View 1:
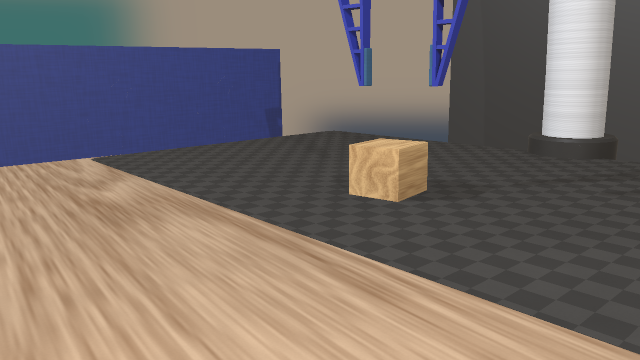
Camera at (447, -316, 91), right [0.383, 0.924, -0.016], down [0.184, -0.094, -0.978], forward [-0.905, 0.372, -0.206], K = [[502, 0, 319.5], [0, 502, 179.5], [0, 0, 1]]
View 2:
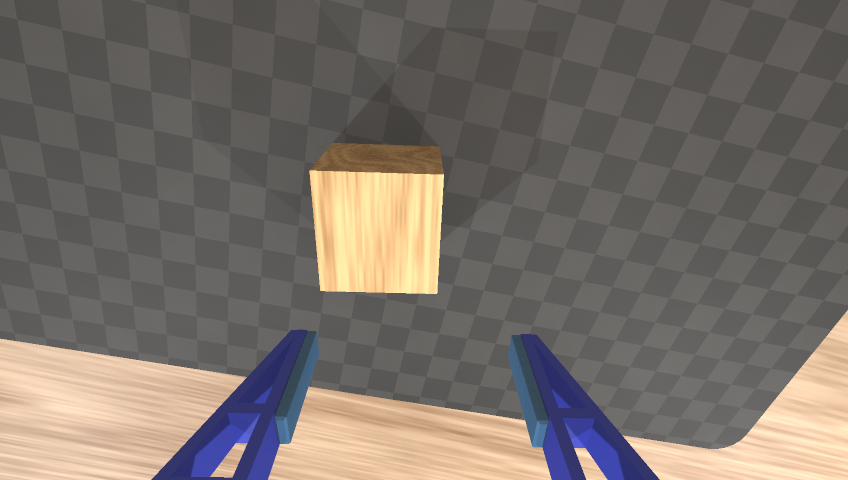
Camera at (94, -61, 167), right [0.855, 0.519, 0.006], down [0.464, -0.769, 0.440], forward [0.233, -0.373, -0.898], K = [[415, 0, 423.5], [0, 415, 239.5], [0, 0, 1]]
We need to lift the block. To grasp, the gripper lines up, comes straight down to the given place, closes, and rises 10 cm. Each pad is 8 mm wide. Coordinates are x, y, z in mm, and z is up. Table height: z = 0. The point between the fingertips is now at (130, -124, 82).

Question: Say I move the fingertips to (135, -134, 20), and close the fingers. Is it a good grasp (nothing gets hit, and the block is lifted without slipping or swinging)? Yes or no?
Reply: No

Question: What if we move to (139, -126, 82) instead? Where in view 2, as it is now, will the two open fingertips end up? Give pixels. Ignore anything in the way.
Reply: (345, 361) and (531, 364)

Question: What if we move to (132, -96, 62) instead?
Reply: (382, 230) and (560, 234)
